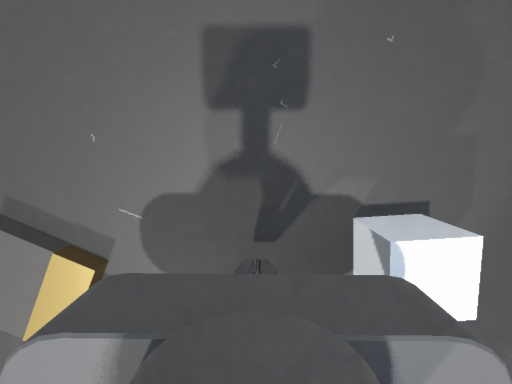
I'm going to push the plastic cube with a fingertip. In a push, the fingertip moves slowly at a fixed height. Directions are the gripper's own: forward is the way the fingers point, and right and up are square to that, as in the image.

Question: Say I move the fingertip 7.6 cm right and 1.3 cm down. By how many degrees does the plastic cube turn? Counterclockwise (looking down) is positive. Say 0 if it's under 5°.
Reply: 50

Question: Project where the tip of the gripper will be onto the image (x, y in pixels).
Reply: [381, 282]

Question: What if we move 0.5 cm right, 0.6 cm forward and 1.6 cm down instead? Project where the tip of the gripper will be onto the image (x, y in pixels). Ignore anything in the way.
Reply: [263, 279]

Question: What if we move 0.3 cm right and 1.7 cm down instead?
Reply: [261, 287]

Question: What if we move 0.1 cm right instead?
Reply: [257, 261]
